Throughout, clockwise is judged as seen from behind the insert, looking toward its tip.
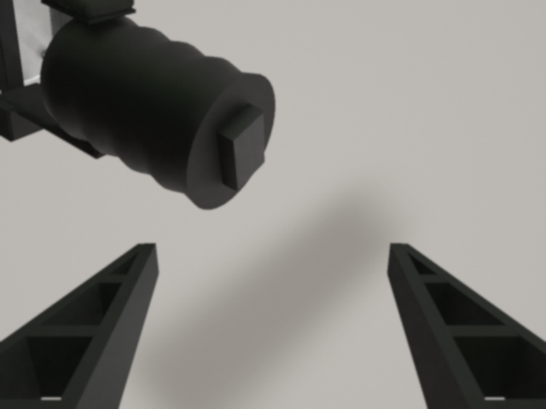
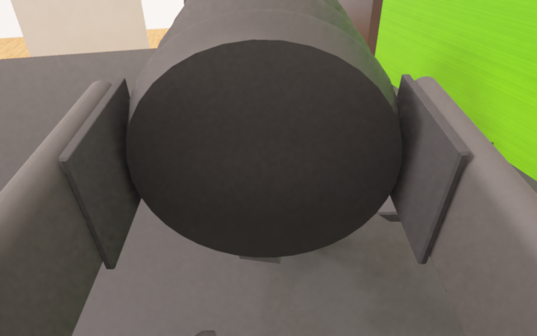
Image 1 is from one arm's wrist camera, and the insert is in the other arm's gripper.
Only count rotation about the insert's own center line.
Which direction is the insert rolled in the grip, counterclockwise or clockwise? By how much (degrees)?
Clockwise, 17°
